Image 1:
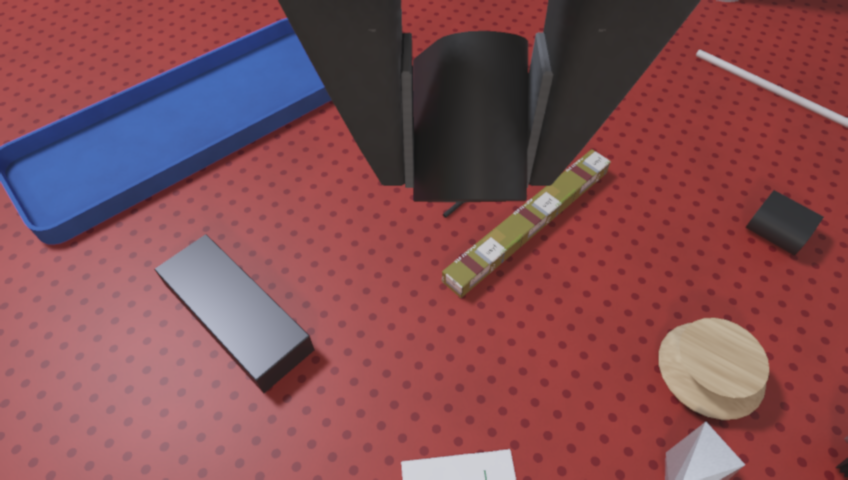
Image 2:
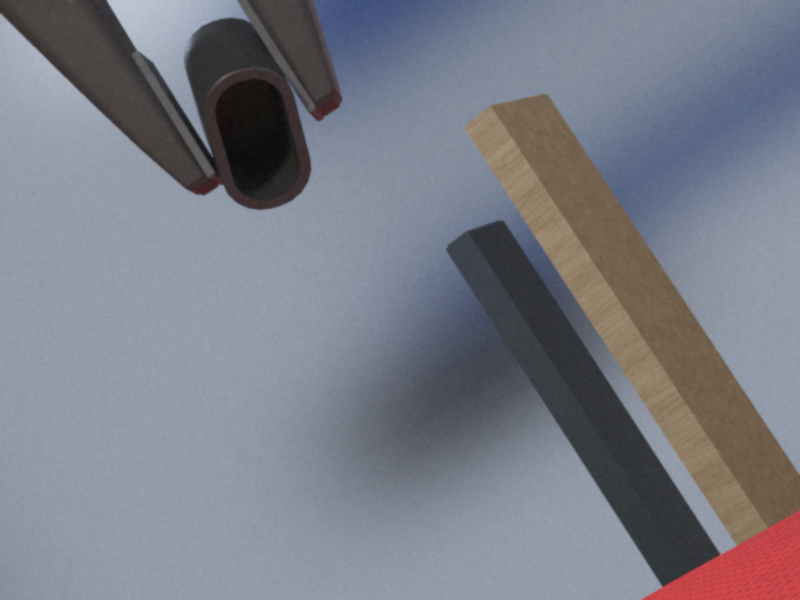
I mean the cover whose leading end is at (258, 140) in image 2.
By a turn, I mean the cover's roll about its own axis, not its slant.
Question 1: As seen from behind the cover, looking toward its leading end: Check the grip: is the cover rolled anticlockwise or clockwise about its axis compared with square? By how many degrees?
anticlockwise, 18.5 degrees
